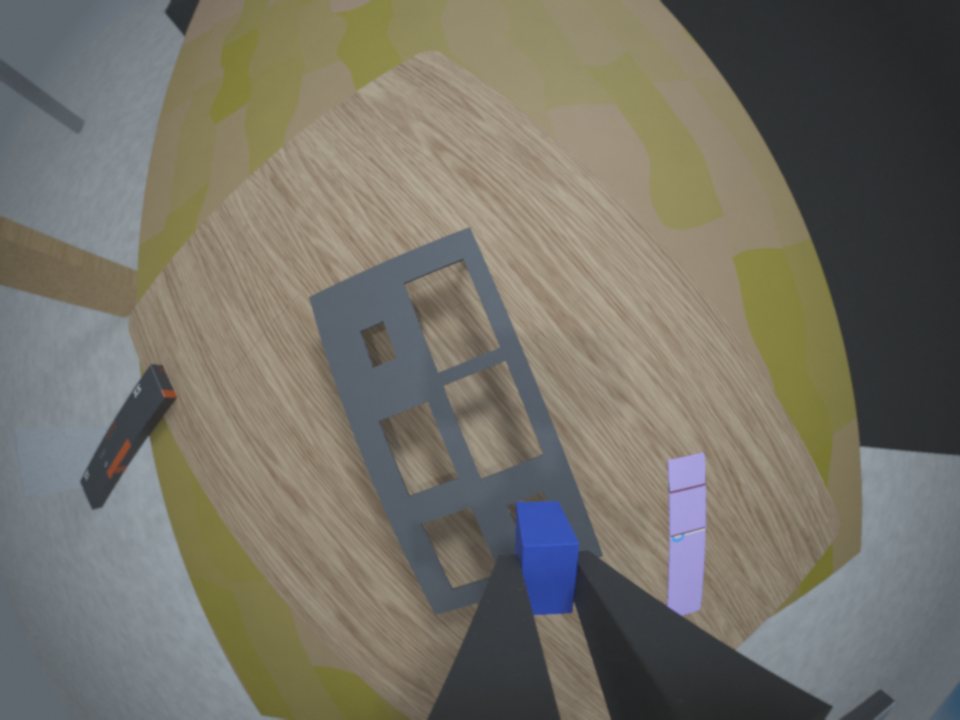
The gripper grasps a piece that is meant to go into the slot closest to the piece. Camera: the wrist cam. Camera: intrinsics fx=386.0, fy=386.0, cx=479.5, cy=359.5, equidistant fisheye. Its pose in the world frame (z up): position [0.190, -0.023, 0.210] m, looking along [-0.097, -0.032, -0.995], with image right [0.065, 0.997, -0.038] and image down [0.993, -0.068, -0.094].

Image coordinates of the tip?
(536, 531)
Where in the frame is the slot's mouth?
(535, 523)
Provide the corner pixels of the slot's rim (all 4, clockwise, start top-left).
(506, 505), (543, 491), (563, 540), (527, 554)
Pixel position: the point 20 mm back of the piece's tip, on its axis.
(541, 550)
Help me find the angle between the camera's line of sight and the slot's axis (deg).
19.8
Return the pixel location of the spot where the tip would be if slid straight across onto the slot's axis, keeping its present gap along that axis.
(541, 543)
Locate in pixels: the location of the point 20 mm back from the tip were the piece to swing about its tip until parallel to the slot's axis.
(541, 548)
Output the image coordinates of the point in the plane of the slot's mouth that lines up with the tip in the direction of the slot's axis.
(530, 513)
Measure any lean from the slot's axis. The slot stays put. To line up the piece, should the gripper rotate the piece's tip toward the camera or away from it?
Rotate the tip 2.3° away from the camera.
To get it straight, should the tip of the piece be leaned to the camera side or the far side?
Lean it 2.3° to the far side.
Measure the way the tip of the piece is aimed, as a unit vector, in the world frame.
[-0.04, 0.01, -1.00]
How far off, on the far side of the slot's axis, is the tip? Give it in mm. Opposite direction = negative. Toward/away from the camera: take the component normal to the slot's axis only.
-6.2
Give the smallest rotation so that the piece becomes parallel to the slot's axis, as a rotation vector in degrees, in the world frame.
[0, -2, 0]
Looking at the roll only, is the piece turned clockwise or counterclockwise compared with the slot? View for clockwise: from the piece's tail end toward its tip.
Clockwise
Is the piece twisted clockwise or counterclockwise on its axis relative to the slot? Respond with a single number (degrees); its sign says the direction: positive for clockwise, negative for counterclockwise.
22.0
